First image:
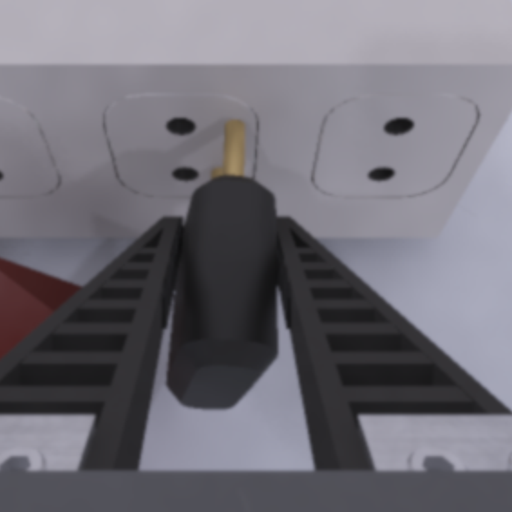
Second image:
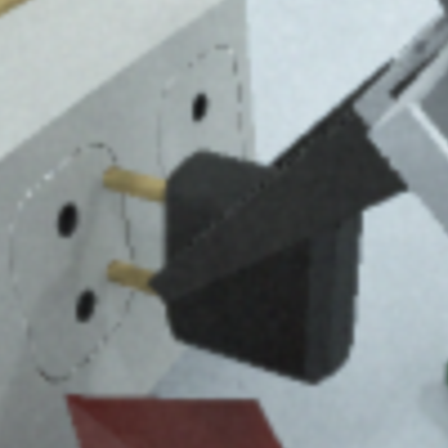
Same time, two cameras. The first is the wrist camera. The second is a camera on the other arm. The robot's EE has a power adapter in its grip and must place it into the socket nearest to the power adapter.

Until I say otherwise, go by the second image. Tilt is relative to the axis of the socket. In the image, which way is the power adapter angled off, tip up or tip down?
Tip up
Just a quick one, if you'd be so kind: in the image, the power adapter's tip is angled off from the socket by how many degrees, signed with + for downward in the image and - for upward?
-2°
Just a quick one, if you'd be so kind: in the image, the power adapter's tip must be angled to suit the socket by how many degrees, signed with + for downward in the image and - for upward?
+2°
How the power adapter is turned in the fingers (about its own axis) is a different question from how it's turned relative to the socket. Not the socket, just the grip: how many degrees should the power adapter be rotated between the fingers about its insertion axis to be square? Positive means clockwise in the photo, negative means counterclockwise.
-10°
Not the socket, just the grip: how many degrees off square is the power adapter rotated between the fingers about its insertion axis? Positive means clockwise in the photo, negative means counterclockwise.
10°
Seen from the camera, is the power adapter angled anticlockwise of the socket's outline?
No
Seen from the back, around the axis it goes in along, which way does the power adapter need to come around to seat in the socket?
Counterclockwise
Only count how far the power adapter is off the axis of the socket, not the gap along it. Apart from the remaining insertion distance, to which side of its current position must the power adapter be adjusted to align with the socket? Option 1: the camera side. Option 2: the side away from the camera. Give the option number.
1
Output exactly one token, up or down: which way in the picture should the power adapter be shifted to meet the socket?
down
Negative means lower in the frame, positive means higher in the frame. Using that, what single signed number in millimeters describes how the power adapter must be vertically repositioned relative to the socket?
-8.6 mm
